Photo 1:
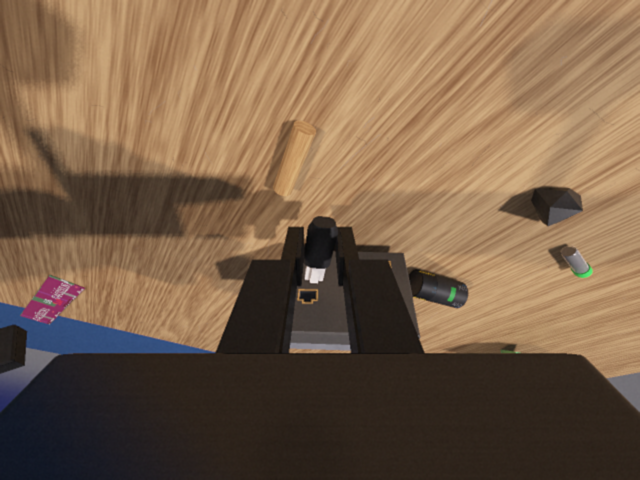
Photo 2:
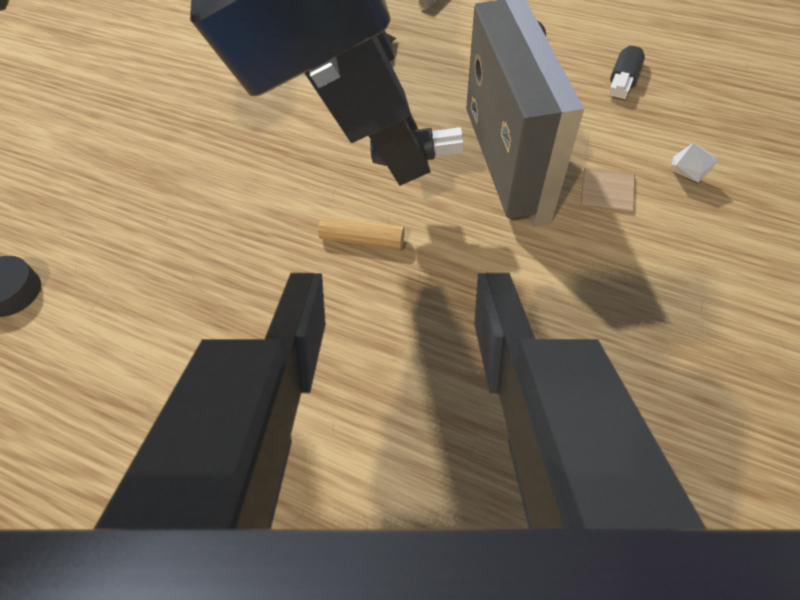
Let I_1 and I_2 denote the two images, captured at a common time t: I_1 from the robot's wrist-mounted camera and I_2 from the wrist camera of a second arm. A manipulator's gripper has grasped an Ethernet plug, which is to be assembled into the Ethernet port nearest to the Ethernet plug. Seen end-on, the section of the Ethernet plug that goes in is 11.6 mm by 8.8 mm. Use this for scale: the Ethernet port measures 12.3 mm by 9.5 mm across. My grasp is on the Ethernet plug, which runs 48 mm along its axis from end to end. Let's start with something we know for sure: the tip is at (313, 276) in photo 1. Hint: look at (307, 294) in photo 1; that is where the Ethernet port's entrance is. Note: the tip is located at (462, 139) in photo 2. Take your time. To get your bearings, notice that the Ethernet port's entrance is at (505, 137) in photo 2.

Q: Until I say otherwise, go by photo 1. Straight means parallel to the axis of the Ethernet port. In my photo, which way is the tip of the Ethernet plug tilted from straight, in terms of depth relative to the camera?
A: Toward the camera
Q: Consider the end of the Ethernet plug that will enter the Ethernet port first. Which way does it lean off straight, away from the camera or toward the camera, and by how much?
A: Toward the camera, 5°
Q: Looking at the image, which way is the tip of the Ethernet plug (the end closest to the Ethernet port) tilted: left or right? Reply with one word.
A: left
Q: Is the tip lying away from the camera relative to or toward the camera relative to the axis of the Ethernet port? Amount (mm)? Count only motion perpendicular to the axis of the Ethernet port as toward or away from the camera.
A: 1.1 mm away
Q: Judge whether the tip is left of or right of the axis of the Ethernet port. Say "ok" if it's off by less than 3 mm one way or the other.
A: right
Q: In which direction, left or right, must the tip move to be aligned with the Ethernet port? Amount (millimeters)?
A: 4.7 mm left
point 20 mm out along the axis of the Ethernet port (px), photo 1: (306, 279)
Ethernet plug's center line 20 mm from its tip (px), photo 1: (317, 256)
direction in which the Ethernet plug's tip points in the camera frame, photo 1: [-0.14, 0.72, 0.68]
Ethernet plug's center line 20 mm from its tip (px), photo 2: (423, 144)
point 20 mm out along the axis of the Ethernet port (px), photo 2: (467, 142)
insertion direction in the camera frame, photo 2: [0.98, -0.17, 0.07]
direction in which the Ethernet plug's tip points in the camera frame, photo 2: [0.99, -0.11, -0.09]
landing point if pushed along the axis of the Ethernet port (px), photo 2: (502, 133)
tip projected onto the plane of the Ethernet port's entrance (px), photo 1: (314, 293)
